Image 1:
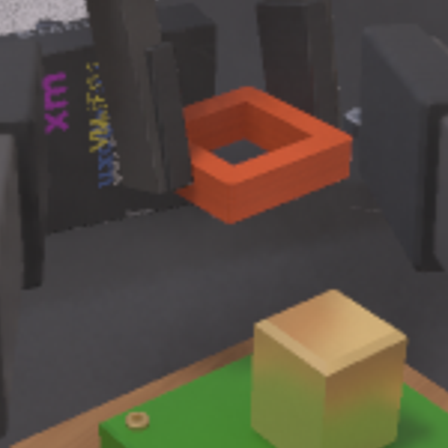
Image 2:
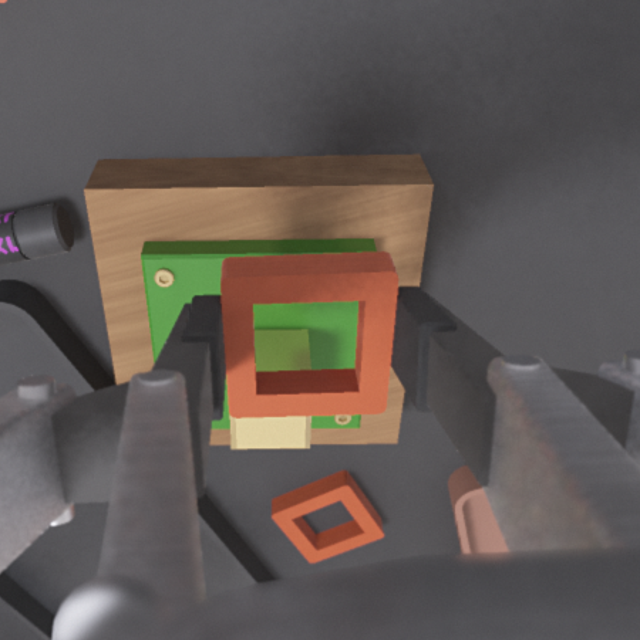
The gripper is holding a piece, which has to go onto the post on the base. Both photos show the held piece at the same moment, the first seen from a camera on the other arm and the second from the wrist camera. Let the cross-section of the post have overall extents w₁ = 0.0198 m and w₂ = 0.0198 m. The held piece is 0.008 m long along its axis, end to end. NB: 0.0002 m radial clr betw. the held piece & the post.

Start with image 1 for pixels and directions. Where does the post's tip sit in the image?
x=330, y=324

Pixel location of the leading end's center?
x=238, y=170

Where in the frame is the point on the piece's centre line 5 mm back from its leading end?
x=239, y=147

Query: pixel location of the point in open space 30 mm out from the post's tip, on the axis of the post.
x=342, y=182

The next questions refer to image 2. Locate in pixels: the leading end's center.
x=305, y=327

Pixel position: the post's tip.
x=270, y=421

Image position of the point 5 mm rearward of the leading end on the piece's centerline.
x=307, y=340

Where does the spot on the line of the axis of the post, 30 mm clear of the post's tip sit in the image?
x=271, y=512

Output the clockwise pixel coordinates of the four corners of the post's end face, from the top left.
x=234, y=394, x=306, y=393, x=304, y=447, x=236, y=448

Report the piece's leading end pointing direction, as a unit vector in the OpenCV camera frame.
[0.00, -0.62, 0.78]

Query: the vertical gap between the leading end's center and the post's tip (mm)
14

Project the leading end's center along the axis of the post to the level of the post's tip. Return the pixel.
x=302, y=291

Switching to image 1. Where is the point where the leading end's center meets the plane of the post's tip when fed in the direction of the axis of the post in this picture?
x=236, y=231

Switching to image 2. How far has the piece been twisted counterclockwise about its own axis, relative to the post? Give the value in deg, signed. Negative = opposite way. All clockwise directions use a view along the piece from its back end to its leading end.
1.0

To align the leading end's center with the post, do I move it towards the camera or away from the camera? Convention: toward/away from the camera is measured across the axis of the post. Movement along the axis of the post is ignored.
away

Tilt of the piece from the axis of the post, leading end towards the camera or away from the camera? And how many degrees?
1.2° away
